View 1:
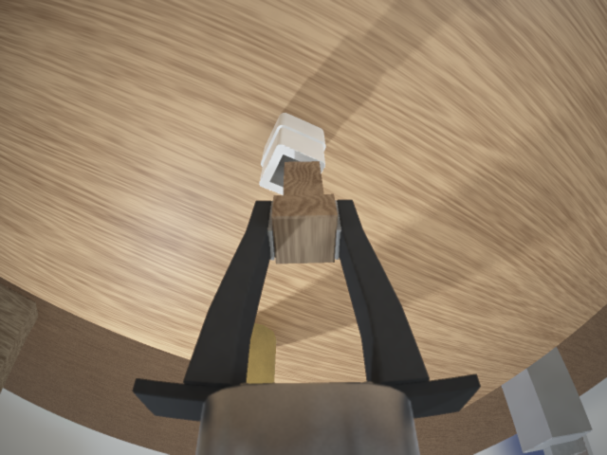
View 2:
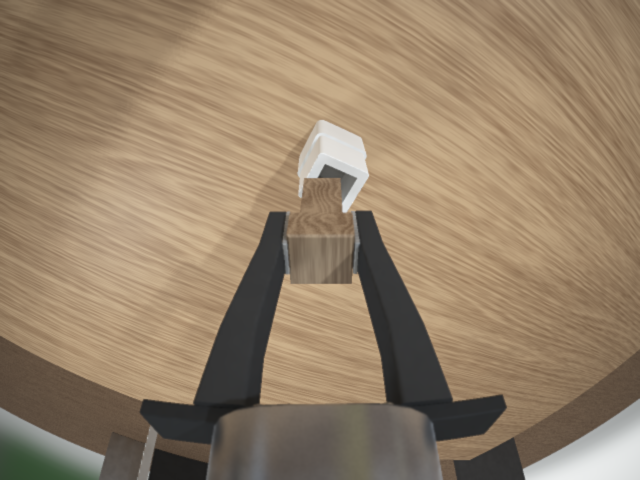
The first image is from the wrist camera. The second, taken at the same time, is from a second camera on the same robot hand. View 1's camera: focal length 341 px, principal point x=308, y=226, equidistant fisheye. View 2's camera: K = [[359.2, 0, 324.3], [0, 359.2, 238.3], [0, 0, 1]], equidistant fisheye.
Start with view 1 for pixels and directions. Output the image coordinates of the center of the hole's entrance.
x=291, y=174
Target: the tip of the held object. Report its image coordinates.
x=302, y=176
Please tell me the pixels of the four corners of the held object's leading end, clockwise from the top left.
x=284, y=161, x=319, y=161, x=318, y=190, x=285, y=191
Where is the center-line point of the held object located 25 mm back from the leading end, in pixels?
x=303, y=197
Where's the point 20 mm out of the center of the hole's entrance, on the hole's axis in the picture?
x=290, y=189
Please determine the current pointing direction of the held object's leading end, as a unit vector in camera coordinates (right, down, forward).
[-0.04, -0.61, 0.79]
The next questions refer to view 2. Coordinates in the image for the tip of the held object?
x=322, y=193
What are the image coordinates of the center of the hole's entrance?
x=333, y=185
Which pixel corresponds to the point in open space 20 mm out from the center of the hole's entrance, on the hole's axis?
x=334, y=201
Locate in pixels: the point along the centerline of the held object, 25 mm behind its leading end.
x=321, y=215
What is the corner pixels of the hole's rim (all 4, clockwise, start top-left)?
x=324, y=163, x=357, y=178, x=340, y=205, x=309, y=192
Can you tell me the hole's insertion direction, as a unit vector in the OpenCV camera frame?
[-0.02, -0.61, 0.80]
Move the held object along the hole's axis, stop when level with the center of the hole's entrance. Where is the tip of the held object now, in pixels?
x=322, y=188
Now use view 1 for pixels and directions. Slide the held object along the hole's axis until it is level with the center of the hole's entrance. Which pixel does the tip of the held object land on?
x=302, y=171
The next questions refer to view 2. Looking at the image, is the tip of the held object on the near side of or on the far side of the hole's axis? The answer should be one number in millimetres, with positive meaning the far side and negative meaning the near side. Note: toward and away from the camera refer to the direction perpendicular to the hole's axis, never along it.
2
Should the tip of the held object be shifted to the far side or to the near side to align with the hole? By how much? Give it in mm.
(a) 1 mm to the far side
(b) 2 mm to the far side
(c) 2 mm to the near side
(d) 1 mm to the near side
c
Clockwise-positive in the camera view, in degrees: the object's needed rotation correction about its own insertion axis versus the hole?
26°
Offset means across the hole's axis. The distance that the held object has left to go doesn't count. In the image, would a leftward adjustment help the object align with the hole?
No
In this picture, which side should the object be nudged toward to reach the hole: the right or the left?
It should be nudged toward the right.
